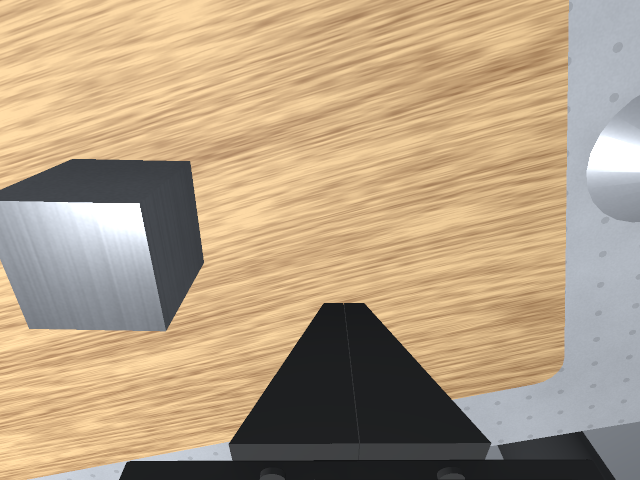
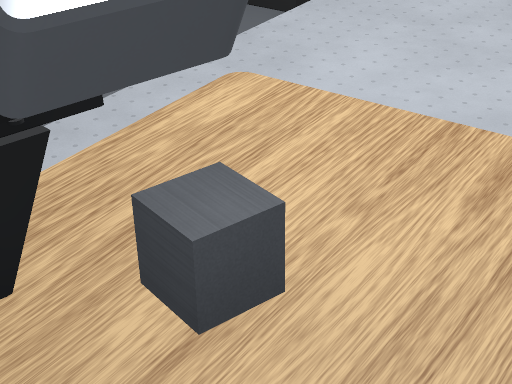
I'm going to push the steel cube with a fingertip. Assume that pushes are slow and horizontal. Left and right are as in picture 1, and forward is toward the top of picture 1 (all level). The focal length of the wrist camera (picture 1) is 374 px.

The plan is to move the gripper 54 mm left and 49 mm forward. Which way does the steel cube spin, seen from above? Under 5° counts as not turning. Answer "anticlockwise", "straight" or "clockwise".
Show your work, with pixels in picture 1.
The push goes from (343, 310) to (161, 172).
In picture 1, it goes mostly left.
The center of mass is at (115, 238). Projected to the push's height, it's at (129, 226).
The push's line passes above the center of mass.
Pushing left, above the center of mass, turns it counterclockwise.
Answer: anticlockwise

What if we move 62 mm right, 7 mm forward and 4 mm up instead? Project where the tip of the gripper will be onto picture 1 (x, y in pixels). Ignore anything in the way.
(530, 300)

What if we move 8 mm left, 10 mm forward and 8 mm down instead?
(319, 275)

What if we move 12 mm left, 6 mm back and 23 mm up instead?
(307, 373)

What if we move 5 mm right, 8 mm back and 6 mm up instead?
(356, 339)
